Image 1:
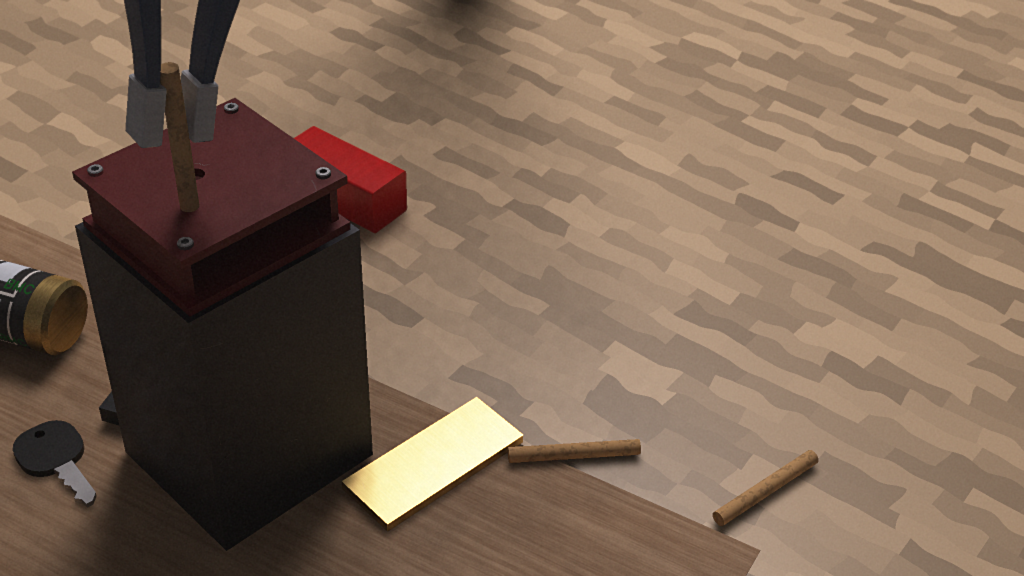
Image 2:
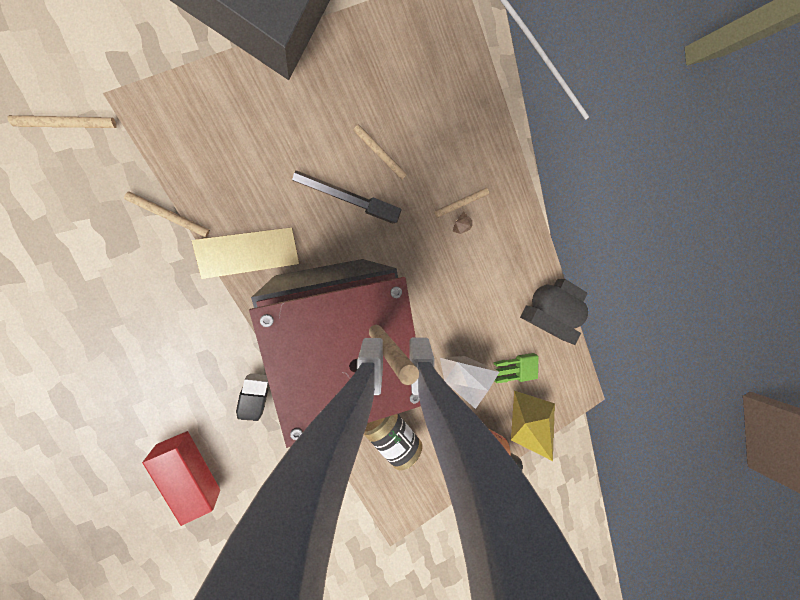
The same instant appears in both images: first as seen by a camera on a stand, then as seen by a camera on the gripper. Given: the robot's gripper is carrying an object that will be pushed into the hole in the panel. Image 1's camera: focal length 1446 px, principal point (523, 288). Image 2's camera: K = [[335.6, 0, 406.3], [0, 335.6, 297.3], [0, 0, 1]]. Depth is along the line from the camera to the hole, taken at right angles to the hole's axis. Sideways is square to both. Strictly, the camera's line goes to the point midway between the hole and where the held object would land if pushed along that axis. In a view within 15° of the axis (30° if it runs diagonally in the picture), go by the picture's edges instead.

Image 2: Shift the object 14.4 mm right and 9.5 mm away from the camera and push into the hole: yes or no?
No. That move goes the wrong way. Shift the object 14.4 mm left and 9.5 mm away from the camera. Then push it straight in.
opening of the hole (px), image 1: (195, 174)
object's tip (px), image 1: (189, 206)
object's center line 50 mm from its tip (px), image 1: (168, 72)
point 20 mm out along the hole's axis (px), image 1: (187, 123)
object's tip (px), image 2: (375, 331)
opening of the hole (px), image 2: (356, 365)
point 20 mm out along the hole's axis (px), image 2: (363, 383)
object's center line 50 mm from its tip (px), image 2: (407, 373)
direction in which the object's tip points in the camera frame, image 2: [-0.28, -0.15, 0.95]
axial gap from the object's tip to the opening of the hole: 0.2 mm
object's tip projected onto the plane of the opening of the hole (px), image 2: (375, 331)
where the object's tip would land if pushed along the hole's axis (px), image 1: (189, 206)

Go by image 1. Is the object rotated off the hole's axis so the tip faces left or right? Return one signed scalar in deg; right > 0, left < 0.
0.0

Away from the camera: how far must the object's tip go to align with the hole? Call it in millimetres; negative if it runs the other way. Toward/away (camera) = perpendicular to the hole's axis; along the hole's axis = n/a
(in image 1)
16.9

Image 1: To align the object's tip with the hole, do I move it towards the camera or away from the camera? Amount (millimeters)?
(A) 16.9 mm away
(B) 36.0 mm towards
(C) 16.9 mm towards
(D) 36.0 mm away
A
